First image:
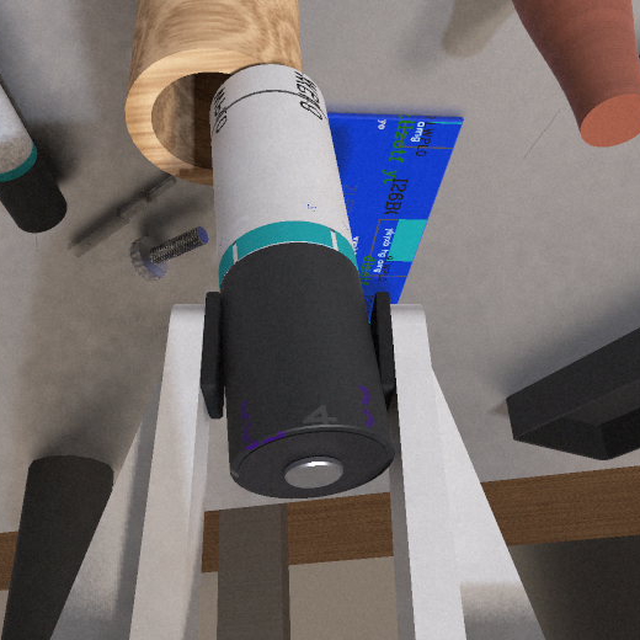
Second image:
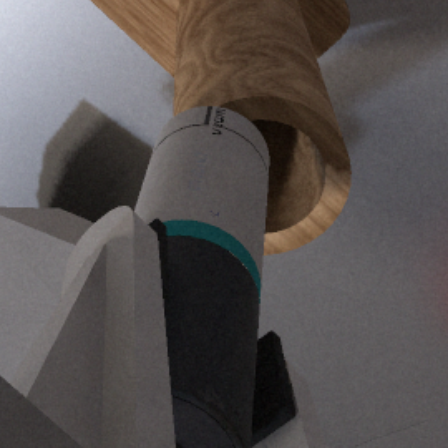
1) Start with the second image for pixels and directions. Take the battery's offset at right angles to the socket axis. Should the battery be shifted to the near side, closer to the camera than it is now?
No
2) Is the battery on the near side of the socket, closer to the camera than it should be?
Yes
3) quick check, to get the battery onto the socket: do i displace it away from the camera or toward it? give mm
away from the camera, 6.0 mm
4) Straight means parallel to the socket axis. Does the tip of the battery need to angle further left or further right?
Further left
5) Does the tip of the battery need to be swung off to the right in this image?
No.
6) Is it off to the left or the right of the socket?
left
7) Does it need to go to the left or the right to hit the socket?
right
